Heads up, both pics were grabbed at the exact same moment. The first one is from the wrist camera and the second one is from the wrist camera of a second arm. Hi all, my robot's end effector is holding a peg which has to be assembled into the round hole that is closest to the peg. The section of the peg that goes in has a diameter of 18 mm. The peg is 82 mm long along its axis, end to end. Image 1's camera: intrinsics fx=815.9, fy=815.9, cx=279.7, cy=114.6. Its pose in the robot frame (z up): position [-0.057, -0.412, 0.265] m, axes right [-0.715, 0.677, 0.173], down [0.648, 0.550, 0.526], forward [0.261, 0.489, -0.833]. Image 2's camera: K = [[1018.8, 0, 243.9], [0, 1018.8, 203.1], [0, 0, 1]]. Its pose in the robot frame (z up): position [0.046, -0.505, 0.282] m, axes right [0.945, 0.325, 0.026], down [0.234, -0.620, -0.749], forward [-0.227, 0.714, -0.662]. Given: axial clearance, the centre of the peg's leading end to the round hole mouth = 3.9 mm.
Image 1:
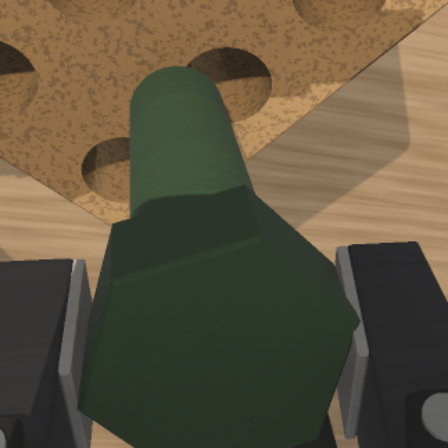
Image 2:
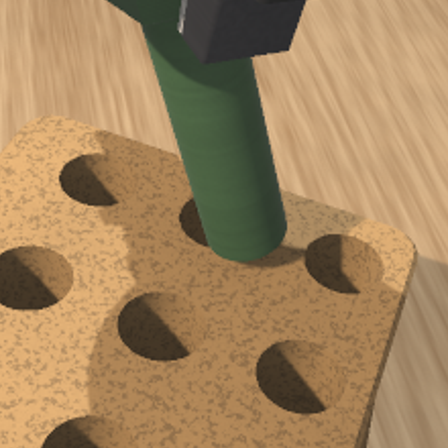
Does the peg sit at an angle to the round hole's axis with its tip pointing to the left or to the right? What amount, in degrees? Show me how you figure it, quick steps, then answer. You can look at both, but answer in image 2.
Tip at (248, 235)
30 mm back along its center line: (222, 137)
If it were straight, that would be at (268, 131)
The difference has a component of 43.9 px to the left
At about 5.02 px/mm, that's 43.9 / 5.02 = 8.7 mm
Its rear end leans asin(8.7 / 30) = 17° that way, so its tip points to the right
So: 17 deg right

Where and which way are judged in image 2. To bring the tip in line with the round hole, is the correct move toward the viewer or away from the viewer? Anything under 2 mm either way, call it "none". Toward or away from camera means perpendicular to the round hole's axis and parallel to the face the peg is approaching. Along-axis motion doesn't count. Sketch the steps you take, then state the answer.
Image 2: tip at (248, 235), round hole at (219, 220)
Image 1: tip at (176, 107), round hole at (226, 86)
Let g be the gap along the axis, d the offset away from image 2's camera, and s the offset to the right in image 2
s ≈ 7.0 mm
In image 2 it looks -2.3 mm out along the axis: 0.72 g + 0.7 d - 0.01 s = -2.3
In image 1 it looks -9.9 mm across the axis (right is positive): 0.81 d - 0.58 s = -9.9
Solving: g = 3.9 mm, d = -7.2 mm
So: away

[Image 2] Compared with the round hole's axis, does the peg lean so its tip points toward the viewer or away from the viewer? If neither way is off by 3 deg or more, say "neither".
away

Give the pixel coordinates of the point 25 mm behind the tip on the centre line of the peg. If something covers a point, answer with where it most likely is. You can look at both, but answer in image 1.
(184, 155)

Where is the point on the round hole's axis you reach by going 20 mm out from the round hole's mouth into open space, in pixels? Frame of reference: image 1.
(230, 150)

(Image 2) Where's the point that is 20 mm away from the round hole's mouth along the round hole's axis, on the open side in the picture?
(230, 154)

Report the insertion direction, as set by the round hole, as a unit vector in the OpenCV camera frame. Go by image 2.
[-0.13, 0.72, 0.68]

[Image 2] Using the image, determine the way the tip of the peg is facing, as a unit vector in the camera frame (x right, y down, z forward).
[0.17, 0.67, 0.72]

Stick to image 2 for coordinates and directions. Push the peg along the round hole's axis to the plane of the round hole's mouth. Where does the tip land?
(245, 248)

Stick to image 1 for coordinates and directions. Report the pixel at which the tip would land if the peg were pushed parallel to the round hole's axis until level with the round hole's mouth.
(176, 95)
